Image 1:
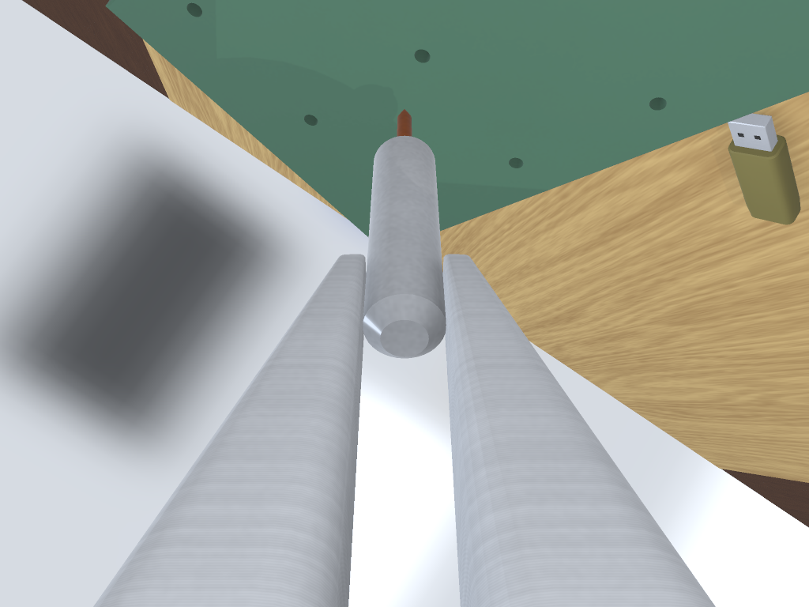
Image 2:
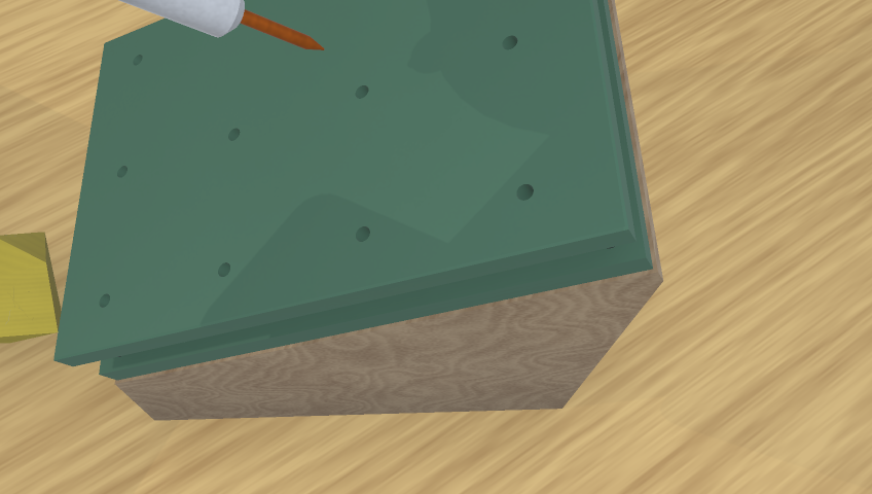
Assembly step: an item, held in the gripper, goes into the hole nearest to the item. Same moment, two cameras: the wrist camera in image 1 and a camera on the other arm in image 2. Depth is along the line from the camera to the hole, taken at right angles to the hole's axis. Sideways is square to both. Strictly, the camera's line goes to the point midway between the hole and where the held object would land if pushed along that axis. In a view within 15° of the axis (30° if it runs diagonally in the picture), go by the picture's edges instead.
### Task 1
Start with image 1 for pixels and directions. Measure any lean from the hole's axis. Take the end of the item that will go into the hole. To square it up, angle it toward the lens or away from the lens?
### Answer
Toward the lens

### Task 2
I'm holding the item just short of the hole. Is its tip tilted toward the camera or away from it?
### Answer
Away from the camera.

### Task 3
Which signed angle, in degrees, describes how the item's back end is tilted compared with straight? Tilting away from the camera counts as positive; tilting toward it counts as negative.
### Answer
-20.7°

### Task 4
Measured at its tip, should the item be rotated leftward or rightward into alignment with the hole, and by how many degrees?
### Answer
Rightward, 7.1°

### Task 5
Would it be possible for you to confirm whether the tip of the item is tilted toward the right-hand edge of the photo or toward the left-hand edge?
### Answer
It is tilted toward the left-hand edge.

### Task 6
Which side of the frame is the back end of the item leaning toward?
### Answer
Right
